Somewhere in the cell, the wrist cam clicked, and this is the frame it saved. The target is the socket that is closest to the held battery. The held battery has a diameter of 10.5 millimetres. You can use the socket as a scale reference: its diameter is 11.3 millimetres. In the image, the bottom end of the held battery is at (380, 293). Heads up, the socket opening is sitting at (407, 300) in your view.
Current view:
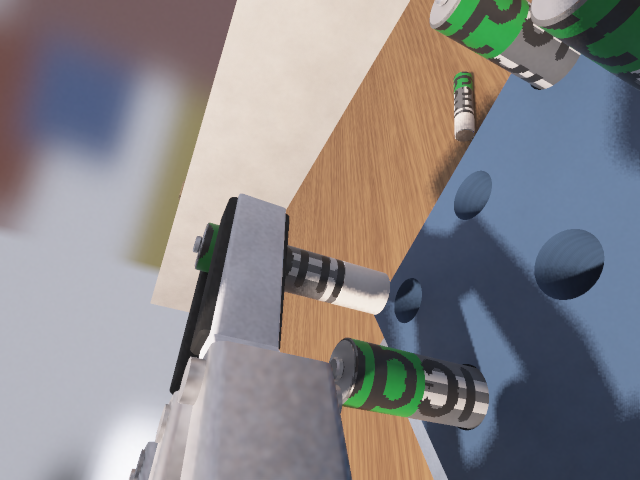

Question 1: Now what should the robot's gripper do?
Move the held battery 2.9 mm towards the camera. Then guide it straight in.

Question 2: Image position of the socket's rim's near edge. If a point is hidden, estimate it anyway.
(420, 304)

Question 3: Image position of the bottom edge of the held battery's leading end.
(374, 313)

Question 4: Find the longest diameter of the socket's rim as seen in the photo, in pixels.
46 px

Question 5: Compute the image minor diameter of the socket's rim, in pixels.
26 px

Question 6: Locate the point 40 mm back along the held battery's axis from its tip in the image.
(219, 250)

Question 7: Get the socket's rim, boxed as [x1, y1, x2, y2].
[394, 278, 421, 323]

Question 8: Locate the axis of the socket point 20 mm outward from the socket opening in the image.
(334, 279)

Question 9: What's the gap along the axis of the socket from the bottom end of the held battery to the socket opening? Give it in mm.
6.1 mm

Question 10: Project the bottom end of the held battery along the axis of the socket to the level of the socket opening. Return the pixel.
(400, 299)
